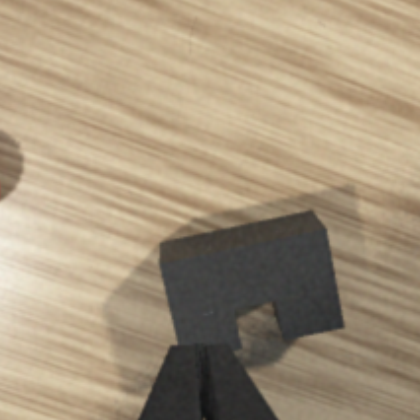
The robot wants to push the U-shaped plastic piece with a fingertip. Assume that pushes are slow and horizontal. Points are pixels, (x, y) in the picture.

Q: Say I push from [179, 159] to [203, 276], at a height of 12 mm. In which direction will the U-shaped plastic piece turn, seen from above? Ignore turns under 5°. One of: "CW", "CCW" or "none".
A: CCW
